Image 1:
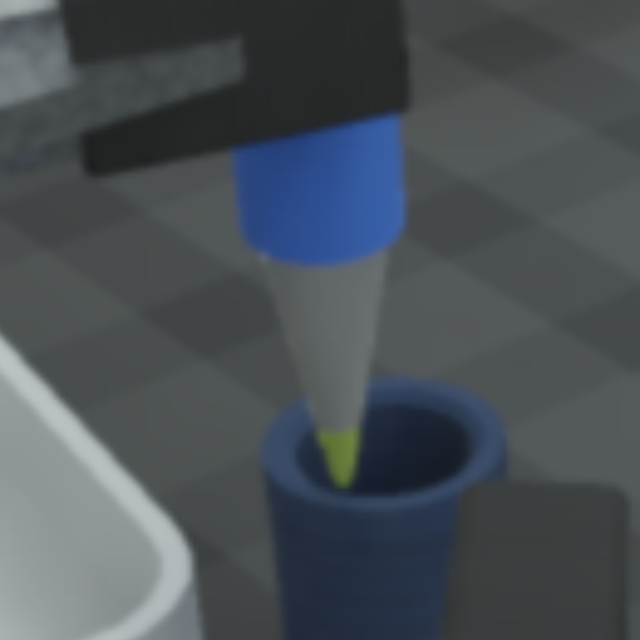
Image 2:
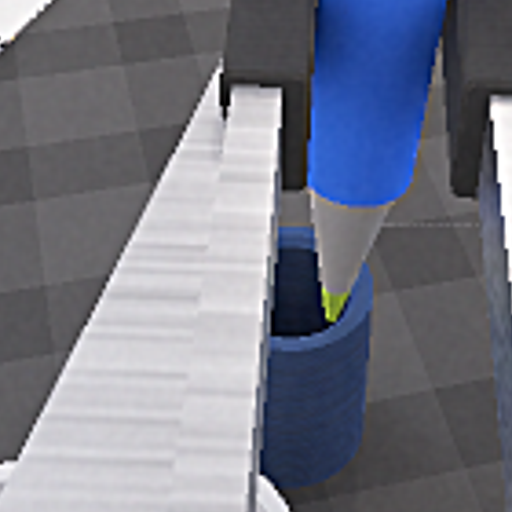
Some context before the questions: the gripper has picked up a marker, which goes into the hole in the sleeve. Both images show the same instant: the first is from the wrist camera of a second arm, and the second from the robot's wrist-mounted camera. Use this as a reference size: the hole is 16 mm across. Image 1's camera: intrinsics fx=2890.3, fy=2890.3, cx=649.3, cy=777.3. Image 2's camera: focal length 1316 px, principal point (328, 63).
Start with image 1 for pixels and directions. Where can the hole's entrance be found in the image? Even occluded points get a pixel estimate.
(383, 441)

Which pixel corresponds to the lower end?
(342, 481)

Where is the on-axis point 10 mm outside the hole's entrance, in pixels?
(375, 343)

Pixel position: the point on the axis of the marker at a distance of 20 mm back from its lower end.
(327, 288)

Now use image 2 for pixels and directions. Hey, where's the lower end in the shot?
(331, 317)

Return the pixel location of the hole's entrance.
(290, 285)

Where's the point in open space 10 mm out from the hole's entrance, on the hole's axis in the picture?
(291, 231)

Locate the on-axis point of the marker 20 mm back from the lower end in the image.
(348, 206)

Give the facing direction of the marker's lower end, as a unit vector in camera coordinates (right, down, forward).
[-0.10, 0.78, 0.62]

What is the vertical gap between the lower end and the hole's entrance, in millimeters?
1

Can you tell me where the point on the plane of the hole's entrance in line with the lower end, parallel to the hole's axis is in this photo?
(331, 320)

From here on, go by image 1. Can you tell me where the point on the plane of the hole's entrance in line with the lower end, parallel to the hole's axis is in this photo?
(343, 487)

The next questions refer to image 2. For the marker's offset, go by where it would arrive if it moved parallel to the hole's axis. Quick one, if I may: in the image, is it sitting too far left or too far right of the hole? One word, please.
right

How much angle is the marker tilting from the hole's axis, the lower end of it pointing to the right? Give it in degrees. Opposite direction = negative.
-4

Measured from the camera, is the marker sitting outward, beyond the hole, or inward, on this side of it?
Inward

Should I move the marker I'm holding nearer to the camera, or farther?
I should move it farther.

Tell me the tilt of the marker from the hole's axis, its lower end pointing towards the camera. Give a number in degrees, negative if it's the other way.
0
